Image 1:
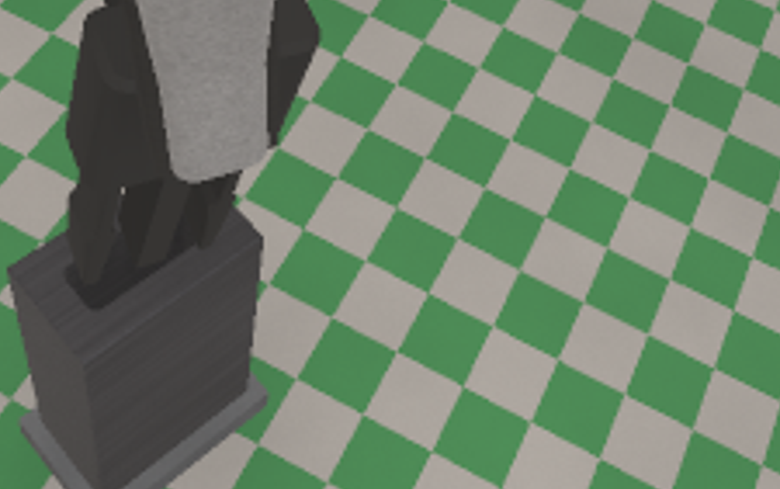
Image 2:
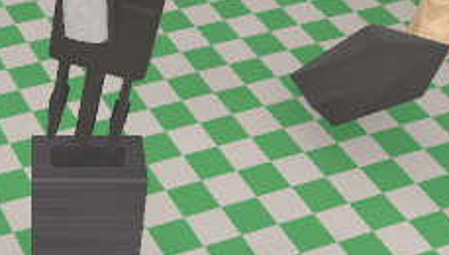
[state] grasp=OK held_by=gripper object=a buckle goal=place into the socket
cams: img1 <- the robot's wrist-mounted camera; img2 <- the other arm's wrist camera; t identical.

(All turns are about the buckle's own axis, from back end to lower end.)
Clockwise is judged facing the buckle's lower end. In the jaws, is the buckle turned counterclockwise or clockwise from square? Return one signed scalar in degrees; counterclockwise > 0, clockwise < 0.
-5.9
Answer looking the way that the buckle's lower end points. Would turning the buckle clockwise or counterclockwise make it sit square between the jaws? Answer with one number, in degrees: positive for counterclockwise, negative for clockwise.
-5.9
